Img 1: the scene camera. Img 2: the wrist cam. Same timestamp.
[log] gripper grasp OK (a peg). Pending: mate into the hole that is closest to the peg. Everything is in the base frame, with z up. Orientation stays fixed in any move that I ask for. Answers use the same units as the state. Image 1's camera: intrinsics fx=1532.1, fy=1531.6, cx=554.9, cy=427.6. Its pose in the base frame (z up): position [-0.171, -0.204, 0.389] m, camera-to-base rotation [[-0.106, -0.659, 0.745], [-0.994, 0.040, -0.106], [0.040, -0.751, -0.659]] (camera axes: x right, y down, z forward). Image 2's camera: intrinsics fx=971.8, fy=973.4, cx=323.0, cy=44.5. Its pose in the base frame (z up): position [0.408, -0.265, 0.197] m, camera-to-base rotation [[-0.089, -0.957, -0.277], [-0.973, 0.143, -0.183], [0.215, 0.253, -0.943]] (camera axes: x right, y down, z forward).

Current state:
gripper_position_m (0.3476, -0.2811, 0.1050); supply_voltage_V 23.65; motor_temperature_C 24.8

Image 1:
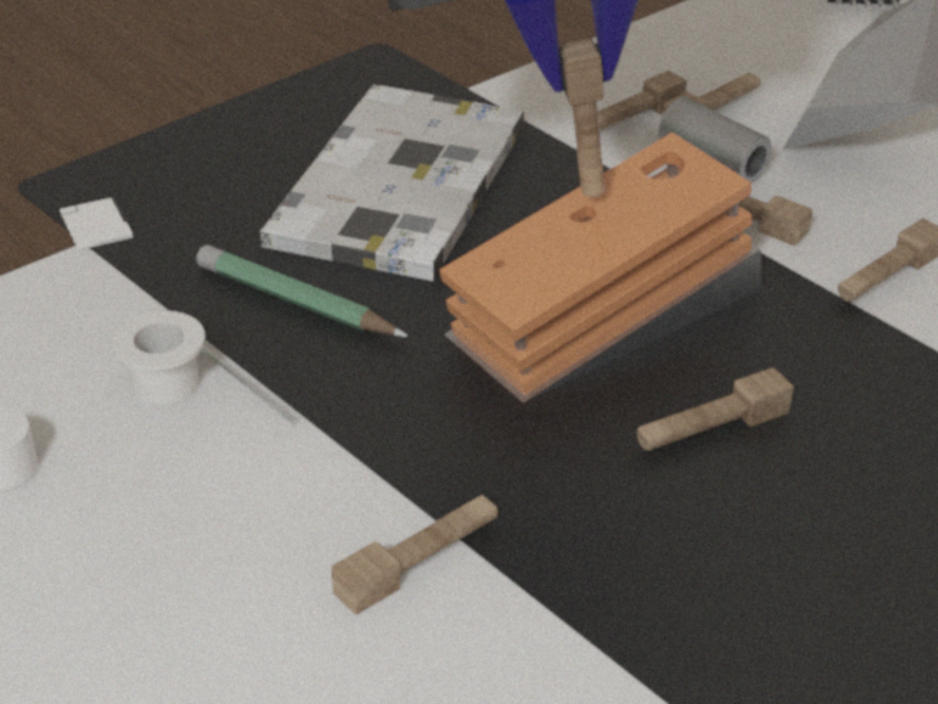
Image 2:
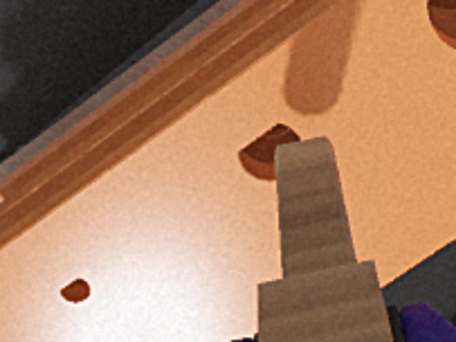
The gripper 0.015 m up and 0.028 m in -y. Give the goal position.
(0.3476, -0.3091, 0.1200)
